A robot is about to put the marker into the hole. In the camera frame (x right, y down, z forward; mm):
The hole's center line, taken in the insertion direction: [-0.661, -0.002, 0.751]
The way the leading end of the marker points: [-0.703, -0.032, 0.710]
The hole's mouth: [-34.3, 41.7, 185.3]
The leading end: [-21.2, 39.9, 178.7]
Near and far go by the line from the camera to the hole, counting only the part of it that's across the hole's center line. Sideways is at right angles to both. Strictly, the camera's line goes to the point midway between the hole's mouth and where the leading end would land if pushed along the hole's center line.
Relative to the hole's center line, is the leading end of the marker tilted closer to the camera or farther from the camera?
Closer

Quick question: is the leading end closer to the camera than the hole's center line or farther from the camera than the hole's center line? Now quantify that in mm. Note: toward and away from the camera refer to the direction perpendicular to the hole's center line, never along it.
4.3 mm farther

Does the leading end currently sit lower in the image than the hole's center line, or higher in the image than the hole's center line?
Higher
